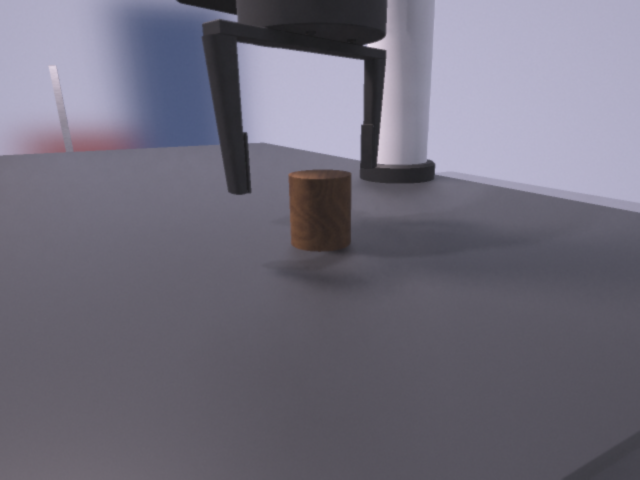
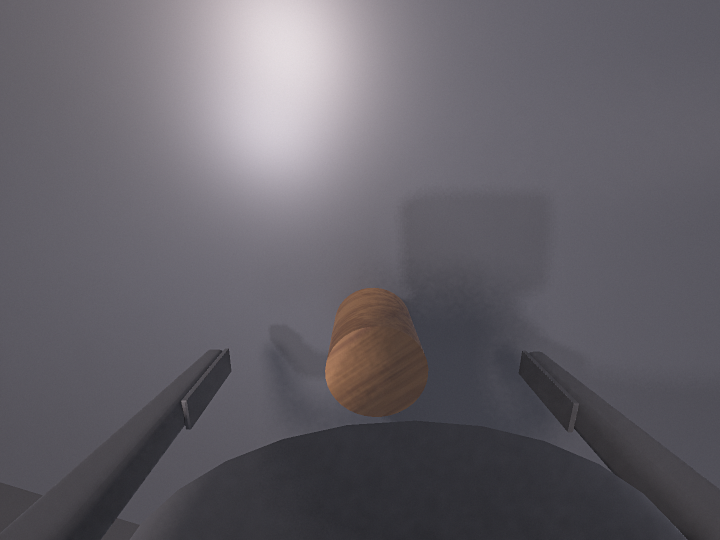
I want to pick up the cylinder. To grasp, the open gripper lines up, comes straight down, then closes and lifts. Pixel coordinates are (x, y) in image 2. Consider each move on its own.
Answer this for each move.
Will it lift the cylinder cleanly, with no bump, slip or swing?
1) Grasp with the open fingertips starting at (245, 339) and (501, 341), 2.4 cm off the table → Yes.
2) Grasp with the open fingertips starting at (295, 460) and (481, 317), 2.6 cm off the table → No.
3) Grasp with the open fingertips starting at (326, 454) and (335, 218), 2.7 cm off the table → No.
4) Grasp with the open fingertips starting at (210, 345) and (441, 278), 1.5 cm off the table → No.
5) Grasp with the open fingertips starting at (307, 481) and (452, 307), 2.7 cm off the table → No.
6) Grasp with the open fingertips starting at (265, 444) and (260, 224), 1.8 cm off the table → No.
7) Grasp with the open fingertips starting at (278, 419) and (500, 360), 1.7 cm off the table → No.
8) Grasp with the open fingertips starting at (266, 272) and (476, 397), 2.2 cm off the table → Yes.
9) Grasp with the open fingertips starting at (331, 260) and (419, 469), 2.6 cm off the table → Yes.
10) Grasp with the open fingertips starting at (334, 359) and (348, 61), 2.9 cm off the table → No.
